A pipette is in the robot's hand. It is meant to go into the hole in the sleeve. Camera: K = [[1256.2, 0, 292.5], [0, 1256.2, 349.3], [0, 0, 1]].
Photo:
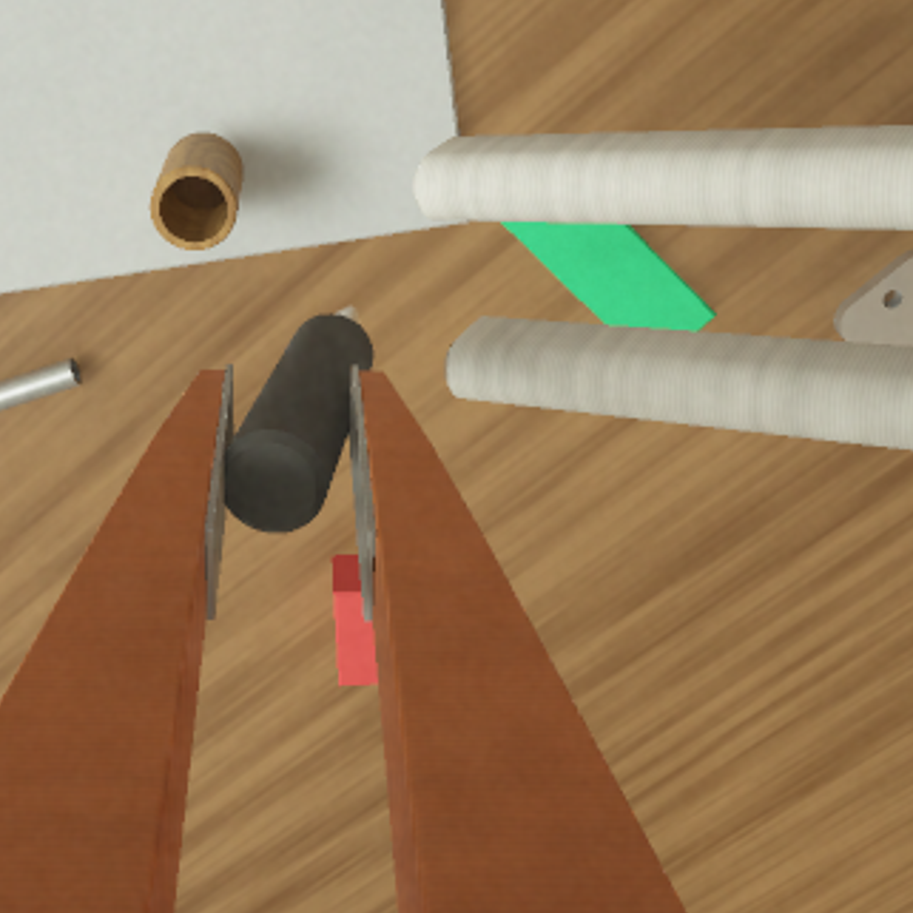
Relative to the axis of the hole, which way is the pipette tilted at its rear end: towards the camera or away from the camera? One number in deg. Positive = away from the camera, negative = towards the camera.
-5.2
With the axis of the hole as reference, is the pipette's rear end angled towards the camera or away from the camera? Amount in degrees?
5.2° towards
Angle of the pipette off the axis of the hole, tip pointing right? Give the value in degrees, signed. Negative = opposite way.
9.6
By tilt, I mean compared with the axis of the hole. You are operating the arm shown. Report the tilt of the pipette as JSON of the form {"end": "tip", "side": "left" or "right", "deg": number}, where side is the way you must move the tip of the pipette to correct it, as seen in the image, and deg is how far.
{"end": "tip", "side": "left", "deg": 9.6}
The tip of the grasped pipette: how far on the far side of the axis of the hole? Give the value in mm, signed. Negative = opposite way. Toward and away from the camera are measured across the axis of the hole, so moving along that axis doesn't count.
1.8
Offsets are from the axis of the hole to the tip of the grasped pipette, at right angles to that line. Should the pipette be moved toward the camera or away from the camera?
toward the camera
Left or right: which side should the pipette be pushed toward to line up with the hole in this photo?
left
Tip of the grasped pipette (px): [351, 312]
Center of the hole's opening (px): [193, 209]
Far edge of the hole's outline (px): [191, 242]
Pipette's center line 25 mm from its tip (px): [328, 361]
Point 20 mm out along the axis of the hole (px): [184, 244]
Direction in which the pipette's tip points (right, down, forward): [0.16, -0.29, 0.94]
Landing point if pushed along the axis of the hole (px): [342, 230]
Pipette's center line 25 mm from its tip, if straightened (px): [358, 380]
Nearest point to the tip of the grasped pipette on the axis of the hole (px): [172, 287]
